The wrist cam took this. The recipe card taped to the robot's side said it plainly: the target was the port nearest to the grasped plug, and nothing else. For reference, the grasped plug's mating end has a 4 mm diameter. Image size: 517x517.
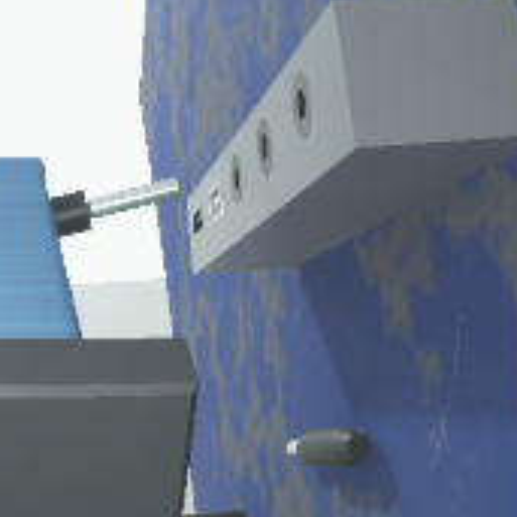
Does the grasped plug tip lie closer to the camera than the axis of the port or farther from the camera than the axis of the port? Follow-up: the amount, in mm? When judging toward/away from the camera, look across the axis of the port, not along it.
Unclear from this view: probably between 6.0 mm closer and 6.0 mm farther. I'd look again from closer, or from another side.
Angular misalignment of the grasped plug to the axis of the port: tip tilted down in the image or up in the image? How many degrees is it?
Up, 11°
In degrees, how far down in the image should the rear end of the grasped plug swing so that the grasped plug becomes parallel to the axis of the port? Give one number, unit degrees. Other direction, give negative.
-11
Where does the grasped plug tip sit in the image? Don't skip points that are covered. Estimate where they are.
(181, 186)
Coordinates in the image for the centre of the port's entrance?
(236, 178)
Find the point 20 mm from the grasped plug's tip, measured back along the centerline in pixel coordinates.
(77, 212)
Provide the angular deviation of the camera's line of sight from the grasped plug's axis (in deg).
86°
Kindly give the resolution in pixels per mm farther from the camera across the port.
1.1
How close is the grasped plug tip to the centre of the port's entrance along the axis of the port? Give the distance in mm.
10.5 mm
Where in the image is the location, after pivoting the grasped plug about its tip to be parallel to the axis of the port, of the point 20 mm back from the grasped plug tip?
(74, 192)
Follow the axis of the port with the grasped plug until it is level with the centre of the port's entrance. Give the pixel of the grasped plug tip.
(235, 182)
